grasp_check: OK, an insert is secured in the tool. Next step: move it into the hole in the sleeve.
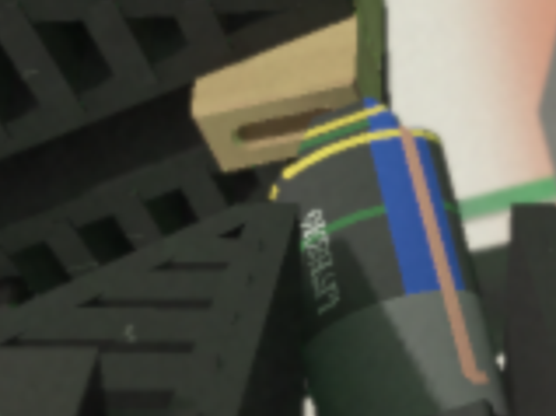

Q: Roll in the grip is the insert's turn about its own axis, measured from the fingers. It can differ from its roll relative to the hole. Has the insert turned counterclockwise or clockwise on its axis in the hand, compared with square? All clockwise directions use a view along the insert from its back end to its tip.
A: counterclockwise

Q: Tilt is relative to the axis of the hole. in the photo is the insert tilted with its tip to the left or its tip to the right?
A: left

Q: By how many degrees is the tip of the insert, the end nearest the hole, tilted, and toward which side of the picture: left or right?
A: 10° to the left

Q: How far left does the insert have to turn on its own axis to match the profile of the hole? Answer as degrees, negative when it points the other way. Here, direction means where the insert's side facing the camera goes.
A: -1

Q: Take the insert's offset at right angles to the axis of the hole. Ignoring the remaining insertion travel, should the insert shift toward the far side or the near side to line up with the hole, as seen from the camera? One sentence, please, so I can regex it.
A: It should shift toward the far side.

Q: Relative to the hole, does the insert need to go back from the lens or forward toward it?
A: Back from the lens, 3.1 mm.

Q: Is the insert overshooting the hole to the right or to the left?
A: right

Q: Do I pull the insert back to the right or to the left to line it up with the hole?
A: left

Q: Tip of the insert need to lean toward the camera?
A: Yes

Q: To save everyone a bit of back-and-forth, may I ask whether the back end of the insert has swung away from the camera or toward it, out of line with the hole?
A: Toward

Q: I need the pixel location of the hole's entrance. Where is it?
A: [286, 128]

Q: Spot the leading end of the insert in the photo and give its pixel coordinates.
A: [343, 112]

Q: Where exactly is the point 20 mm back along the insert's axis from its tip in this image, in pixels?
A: [381, 280]

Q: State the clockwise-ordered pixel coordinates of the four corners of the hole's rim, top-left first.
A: [232, 130], [333, 109], [341, 127], [241, 147]

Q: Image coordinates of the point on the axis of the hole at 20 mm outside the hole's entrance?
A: [272, 306]

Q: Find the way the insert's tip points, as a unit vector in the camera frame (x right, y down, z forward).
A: [-0.15, -0.74, 0.65]

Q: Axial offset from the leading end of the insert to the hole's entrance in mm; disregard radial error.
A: 0.7 mm

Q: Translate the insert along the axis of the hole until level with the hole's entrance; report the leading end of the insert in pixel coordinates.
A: [343, 106]

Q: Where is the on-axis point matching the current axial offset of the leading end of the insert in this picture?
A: [286, 134]
